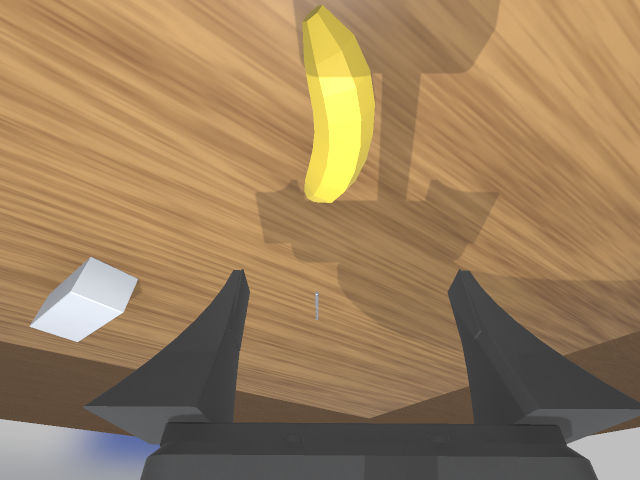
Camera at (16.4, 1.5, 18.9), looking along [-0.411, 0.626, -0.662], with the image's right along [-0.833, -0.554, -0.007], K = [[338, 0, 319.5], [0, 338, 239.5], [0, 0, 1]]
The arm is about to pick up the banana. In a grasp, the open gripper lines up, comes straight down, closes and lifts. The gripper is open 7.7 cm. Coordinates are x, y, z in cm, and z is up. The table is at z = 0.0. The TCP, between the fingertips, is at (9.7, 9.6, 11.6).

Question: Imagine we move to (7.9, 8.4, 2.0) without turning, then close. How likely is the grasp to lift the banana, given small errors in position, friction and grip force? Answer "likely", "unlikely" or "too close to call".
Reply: too close to call
